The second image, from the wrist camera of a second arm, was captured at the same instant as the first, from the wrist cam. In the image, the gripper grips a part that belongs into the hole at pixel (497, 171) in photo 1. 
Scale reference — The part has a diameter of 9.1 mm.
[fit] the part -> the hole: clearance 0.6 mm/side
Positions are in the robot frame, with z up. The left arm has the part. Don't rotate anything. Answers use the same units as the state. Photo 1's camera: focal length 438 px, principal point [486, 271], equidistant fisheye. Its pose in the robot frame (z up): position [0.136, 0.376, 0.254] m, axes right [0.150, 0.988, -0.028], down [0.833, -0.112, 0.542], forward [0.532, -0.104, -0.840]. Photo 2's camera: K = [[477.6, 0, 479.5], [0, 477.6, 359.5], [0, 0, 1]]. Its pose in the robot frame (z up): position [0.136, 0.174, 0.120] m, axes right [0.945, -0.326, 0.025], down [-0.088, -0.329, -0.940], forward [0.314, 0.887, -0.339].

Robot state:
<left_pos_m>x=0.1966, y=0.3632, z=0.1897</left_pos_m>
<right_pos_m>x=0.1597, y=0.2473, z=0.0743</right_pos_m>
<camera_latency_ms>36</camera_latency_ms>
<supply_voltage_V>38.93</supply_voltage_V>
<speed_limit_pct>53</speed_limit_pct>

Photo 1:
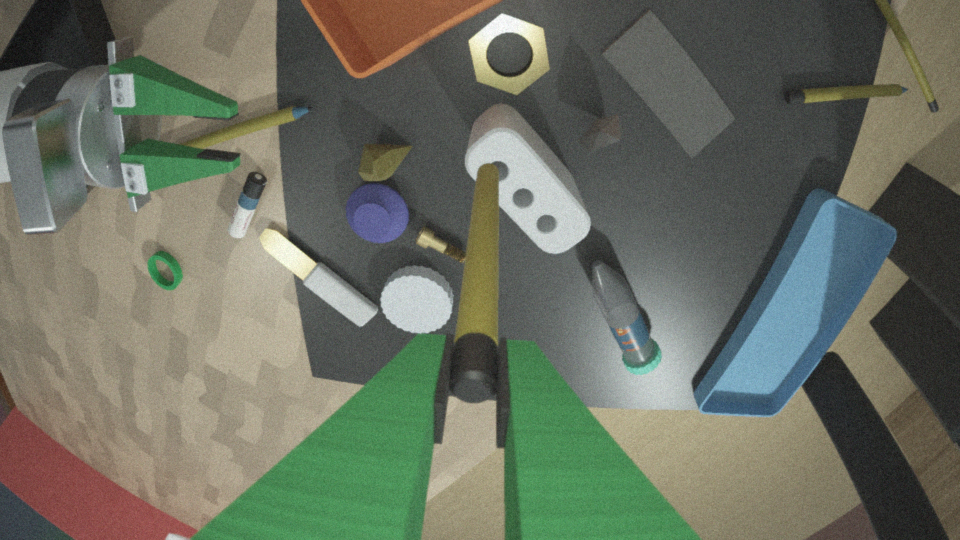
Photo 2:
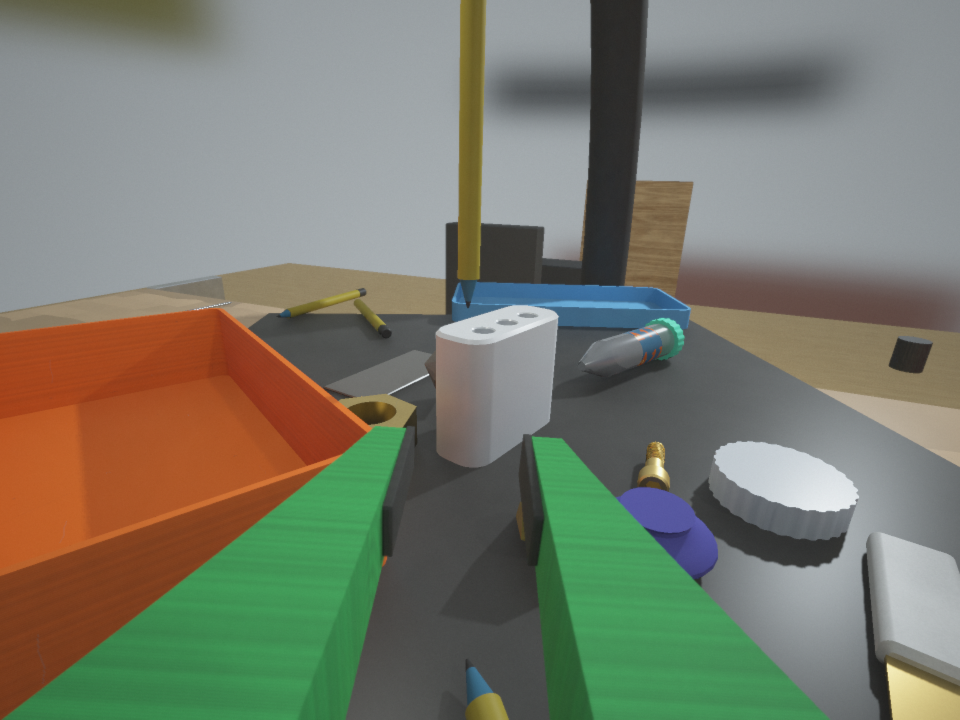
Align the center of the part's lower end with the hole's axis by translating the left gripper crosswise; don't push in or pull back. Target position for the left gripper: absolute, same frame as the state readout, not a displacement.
x=0.2047, y=0.3660, z=0.1897
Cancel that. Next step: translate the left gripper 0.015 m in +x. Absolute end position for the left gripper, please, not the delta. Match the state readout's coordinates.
x=0.2116, y=0.3632, z=0.1897
